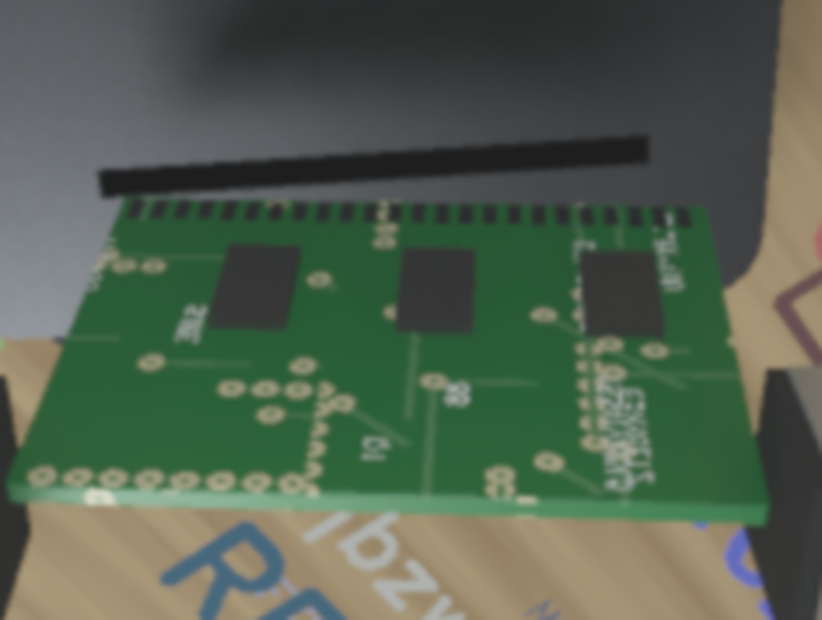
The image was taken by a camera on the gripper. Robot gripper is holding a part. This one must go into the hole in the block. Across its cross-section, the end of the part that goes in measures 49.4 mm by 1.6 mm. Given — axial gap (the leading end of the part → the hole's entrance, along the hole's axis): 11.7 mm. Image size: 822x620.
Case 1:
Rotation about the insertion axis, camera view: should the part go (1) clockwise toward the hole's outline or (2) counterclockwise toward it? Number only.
2

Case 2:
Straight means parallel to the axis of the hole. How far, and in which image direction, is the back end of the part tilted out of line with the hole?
4° to the left

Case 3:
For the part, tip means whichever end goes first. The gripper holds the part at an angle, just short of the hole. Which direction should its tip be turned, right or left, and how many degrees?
Left, 4 degrees

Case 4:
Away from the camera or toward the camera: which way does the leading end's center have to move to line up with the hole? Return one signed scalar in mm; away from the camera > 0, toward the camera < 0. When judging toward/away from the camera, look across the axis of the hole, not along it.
0.8

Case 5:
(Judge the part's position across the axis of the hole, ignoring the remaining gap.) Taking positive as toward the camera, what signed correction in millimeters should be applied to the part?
-0.8 mm

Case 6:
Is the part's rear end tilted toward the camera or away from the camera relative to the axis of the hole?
away

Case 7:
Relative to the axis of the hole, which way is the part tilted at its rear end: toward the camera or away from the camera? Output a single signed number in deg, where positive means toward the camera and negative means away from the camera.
-3
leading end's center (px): (411, 209)
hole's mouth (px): (372, 167)
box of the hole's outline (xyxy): [98, 136, 649, 197]
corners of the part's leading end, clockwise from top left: (130, 196), (699, 205), (697, 223), (132, 213)
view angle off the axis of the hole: 22°
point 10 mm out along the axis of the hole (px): (371, 211)
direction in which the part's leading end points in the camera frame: [0.08, -0.61, 0.79]
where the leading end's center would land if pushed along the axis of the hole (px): (408, 158)
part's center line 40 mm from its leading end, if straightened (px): (421, 458)
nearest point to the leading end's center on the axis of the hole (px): (371, 219)
